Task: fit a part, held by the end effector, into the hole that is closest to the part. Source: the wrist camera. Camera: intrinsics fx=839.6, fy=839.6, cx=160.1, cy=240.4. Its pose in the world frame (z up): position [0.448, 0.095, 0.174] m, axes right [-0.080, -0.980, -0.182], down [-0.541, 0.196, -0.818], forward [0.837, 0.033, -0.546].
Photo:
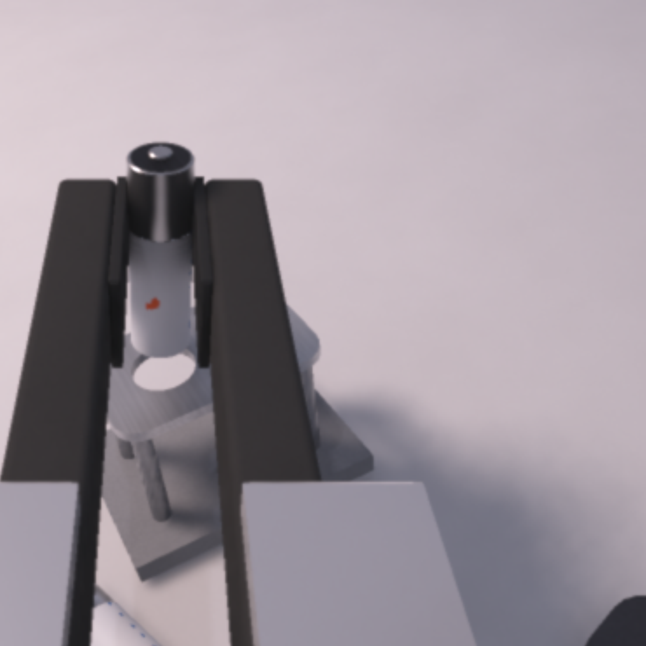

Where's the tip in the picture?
(160, 339)

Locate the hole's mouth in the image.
(163, 367)

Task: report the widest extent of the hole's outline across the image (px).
65

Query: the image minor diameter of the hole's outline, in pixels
44

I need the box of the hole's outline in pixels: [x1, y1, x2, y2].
[131, 345, 195, 390]

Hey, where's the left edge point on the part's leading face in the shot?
(131, 342)

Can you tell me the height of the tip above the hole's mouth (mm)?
4

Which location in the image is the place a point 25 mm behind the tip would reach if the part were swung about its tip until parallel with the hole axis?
(140, 256)

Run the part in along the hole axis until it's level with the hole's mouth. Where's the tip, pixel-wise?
(163, 352)

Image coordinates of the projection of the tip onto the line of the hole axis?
(159, 354)

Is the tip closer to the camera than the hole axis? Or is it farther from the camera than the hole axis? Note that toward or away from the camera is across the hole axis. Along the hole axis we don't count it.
farther

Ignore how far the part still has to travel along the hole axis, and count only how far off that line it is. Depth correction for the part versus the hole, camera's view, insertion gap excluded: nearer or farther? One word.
nearer

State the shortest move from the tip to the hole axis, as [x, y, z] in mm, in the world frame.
[-5.2, 0.6, 0.0]

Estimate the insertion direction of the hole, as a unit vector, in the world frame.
[0.00, 0.00, -1.00]

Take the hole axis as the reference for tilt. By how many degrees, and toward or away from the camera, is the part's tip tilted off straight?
2 degrees, away from the camera.

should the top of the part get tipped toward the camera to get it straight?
no

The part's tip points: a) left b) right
a

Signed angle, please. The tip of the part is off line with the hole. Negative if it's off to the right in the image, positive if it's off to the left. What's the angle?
10°
